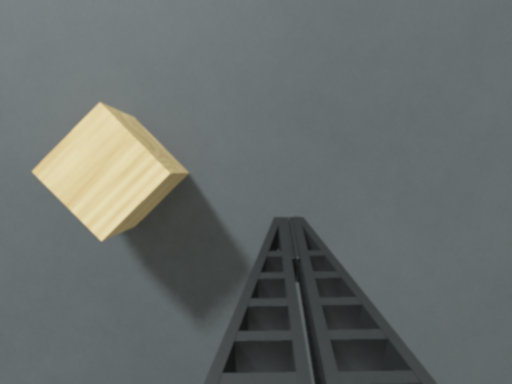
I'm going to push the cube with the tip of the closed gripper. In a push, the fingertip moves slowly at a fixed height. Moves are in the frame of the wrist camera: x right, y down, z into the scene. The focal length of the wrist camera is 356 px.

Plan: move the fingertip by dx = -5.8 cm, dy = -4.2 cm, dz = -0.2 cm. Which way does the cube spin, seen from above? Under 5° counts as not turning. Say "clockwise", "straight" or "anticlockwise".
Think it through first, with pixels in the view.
The push goes from (288, 228) to (119, 106).
In the view, it goes mostly left.
The center of mass is at (119, 172).
The push's line passes above the center of mass.
Pushing left, above the center of mass, turns it counterclockwise.
Answer: anticlockwise

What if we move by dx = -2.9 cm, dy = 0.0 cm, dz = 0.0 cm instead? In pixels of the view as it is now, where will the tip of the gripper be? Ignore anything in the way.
(203, 228)

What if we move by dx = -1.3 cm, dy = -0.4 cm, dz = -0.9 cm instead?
(248, 217)

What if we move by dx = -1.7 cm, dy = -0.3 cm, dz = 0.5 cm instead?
(239, 217)

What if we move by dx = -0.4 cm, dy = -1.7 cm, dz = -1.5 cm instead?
(280, 176)
